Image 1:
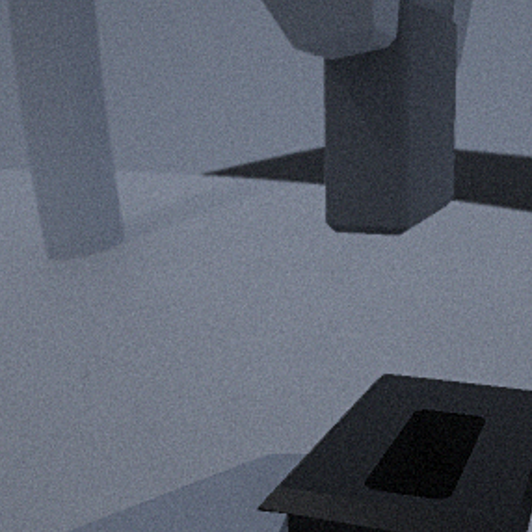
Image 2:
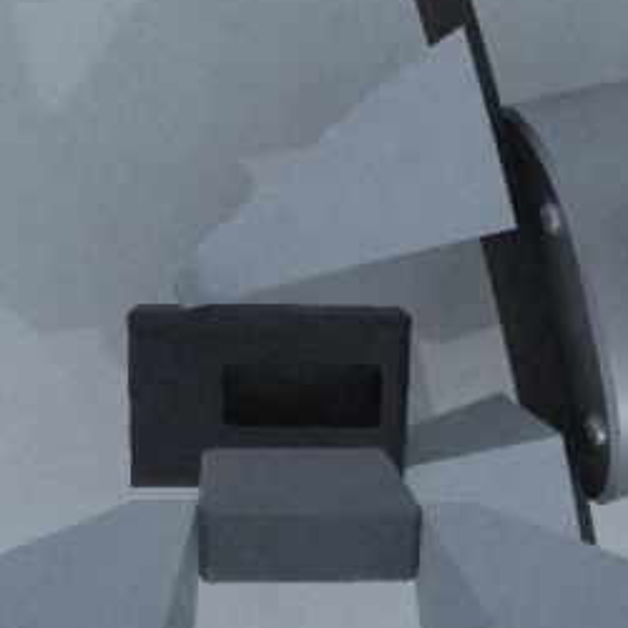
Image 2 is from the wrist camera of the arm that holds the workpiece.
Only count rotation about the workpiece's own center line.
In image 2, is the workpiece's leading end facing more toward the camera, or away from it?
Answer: away
